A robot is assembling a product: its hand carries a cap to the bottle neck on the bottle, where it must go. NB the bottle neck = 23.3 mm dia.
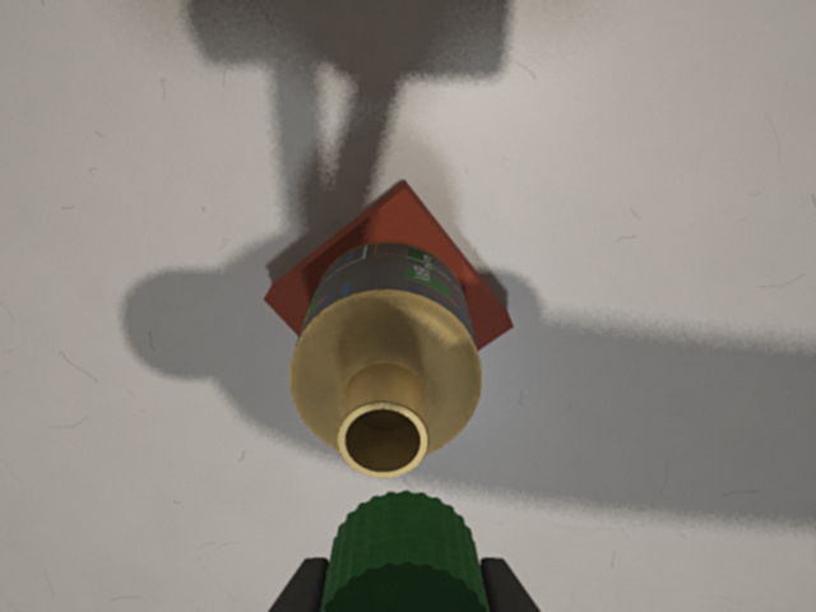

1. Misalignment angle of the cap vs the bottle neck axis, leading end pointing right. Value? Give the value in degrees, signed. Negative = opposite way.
0
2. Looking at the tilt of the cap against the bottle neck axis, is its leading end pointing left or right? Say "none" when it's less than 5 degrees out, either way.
none
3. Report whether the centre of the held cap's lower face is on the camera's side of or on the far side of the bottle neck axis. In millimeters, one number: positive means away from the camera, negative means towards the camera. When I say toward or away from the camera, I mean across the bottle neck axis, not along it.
-0.5
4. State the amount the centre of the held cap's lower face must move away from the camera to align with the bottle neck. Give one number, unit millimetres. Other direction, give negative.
0.5
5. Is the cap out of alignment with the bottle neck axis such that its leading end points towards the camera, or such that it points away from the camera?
Away
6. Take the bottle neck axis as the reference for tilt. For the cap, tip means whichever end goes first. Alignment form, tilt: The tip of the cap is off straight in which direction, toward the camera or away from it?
The tip is off straight by 10° away from the camera.
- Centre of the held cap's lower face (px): (403, 556)
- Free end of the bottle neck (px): (382, 441)
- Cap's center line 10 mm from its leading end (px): (404, 590)
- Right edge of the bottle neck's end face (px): (427, 442)
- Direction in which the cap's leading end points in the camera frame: [-0.01, -0.22, 0.97]
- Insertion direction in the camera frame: [0.00, -0.39, 0.92]
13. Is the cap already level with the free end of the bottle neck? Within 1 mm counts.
No
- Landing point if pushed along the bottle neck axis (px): (404, 440)
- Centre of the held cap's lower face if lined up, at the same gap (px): (376, 557)
